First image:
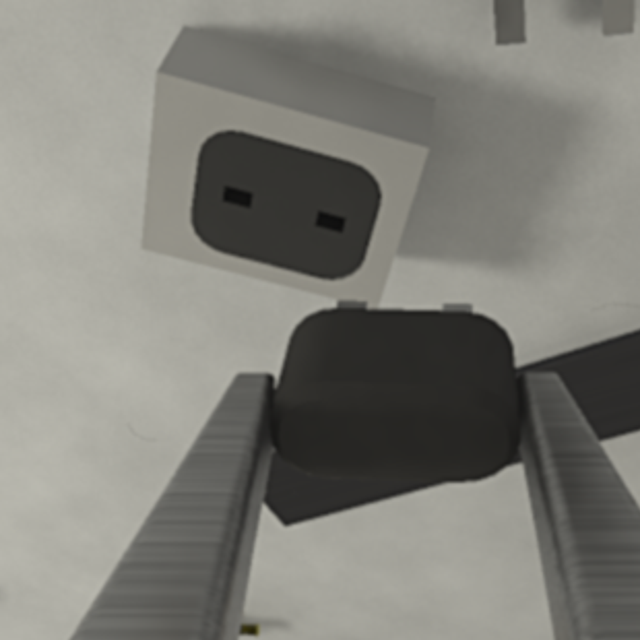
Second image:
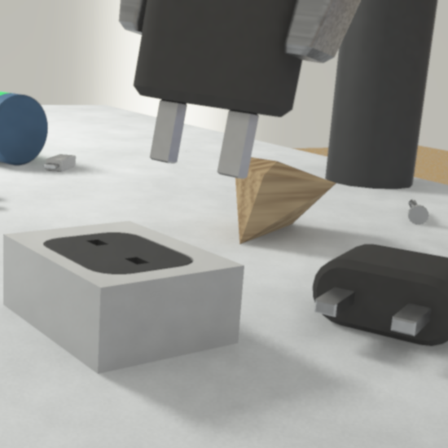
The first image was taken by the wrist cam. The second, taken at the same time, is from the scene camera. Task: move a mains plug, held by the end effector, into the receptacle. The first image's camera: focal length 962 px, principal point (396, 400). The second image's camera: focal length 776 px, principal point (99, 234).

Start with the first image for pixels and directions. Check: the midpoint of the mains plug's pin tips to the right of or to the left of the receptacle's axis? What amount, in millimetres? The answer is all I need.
31 mm right
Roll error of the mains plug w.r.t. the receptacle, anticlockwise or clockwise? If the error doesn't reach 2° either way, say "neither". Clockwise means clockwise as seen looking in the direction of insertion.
Anticlockwise
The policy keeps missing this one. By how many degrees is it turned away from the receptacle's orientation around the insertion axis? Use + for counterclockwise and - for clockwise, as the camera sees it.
15°
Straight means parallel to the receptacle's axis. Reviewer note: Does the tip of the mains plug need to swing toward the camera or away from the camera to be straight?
The tip needs to swing 9° toward the camera.
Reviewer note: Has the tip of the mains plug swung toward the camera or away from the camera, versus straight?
The tip has swung 9° away from the camera.
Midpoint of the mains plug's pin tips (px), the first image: (404, 309)
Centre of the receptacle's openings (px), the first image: (284, 209)
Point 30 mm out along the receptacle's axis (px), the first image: (259, 288)
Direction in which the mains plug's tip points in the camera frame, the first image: [0.05, -0.58, 0.81]
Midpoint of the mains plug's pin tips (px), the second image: (196, 168)
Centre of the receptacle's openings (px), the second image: (116, 251)
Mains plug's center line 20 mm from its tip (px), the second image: (210, 90)
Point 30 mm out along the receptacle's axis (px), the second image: (120, 149)
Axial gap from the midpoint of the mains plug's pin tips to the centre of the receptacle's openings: 29 mm
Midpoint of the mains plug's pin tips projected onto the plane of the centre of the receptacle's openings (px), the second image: (189, 277)
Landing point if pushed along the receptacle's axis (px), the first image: (415, 230)
